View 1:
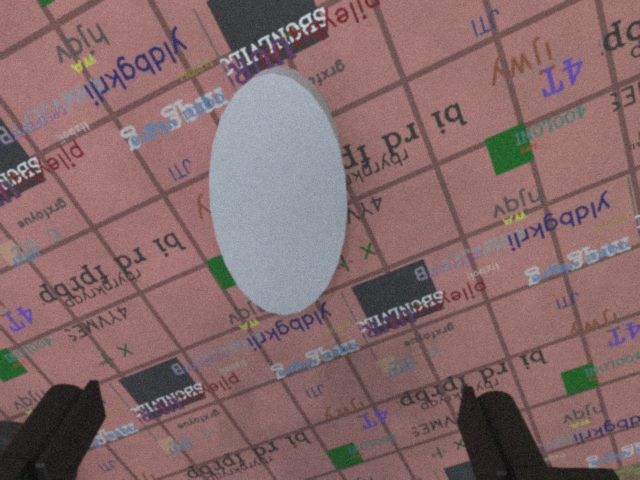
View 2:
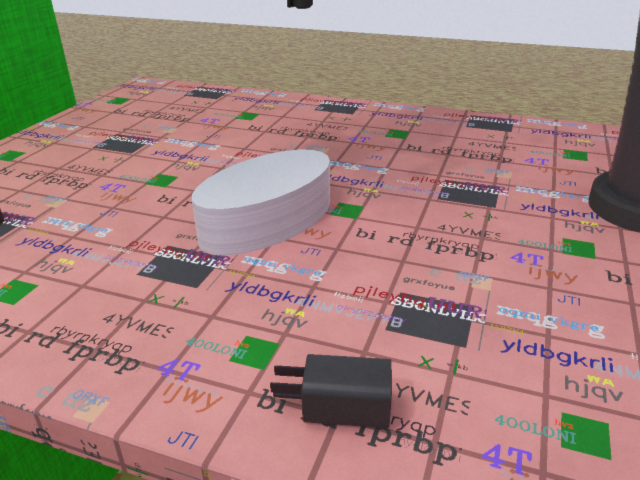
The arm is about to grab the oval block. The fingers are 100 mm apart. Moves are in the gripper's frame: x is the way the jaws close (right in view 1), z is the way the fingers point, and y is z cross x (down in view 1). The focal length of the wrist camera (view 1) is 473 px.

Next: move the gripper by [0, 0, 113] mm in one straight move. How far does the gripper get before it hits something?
All the way
